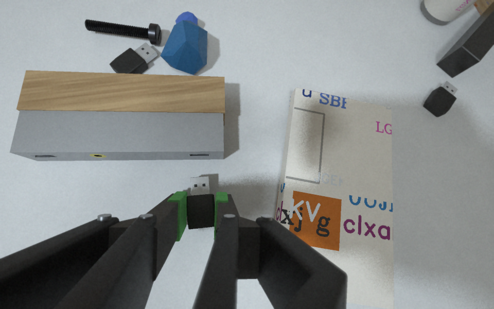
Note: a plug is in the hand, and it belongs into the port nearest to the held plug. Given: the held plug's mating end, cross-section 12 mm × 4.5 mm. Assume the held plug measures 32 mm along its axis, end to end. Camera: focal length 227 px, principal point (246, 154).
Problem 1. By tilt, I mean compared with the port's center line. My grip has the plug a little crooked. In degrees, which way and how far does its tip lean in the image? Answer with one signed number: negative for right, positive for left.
4°
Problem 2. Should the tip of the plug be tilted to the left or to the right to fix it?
The tip should be tilted to the right.
